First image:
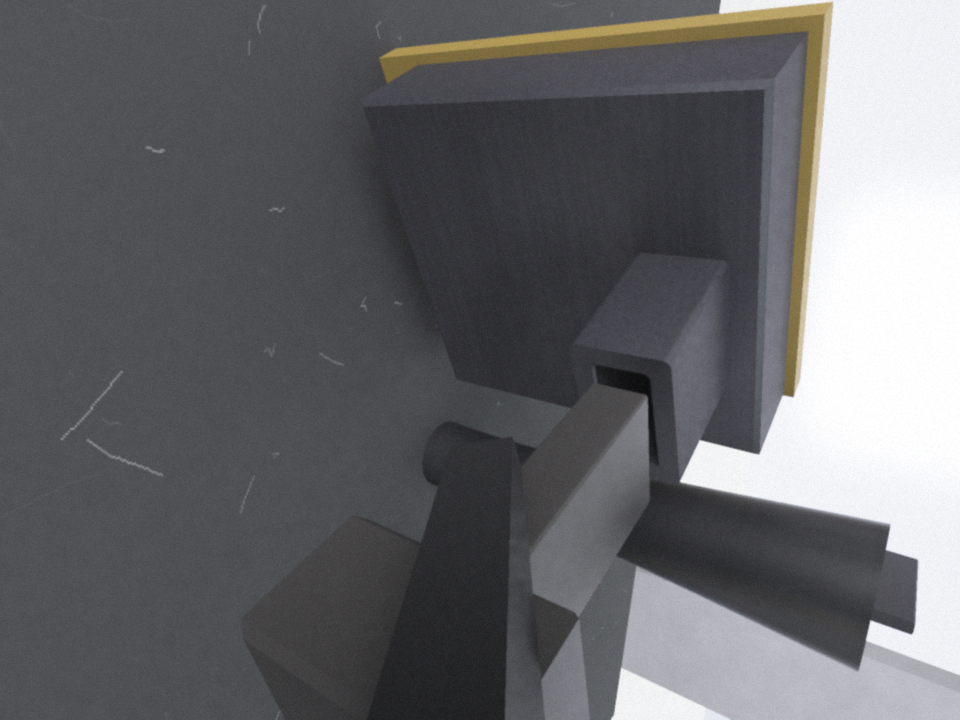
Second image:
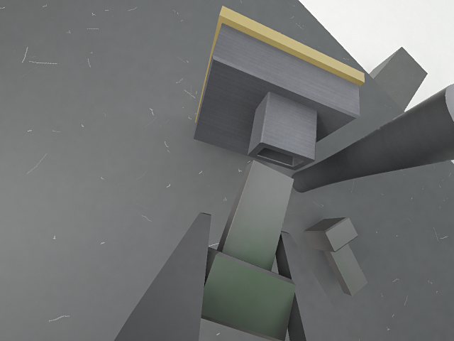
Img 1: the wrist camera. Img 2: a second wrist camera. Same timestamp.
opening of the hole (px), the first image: (626, 417)
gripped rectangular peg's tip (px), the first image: (621, 444)
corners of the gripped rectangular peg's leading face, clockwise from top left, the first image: (592, 382), (647, 395), (649, 502), (599, 486)
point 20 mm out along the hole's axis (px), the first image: (568, 516)
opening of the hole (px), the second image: (279, 157)
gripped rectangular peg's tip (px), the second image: (269, 172)
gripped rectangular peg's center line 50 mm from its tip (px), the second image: (227, 311)
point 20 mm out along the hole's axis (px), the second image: (274, 201)
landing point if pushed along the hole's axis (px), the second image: (272, 150)
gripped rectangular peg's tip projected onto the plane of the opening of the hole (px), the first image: (649, 396)
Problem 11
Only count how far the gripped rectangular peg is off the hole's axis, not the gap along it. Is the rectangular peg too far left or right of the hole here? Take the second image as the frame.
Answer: left
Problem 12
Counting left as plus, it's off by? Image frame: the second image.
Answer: 3 mm
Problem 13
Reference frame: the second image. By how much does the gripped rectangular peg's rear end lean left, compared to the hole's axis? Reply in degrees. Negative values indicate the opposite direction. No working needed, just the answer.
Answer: 8
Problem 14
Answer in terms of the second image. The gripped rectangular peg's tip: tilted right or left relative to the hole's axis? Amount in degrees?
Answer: right, 8 degrees
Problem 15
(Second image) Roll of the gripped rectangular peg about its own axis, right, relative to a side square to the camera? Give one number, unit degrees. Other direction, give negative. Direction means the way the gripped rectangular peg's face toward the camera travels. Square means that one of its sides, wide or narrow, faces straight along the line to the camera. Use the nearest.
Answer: 21
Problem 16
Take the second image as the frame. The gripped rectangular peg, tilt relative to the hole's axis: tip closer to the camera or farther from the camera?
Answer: farther
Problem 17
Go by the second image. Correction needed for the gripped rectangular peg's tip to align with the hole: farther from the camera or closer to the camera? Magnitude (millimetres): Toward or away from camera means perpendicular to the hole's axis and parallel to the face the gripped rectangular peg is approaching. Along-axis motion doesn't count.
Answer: farther, 6 mm
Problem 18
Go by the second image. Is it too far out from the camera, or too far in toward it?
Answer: Too far in toward the camera, 6 mm.
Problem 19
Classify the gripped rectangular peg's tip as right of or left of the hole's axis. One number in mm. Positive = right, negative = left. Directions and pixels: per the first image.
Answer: 1
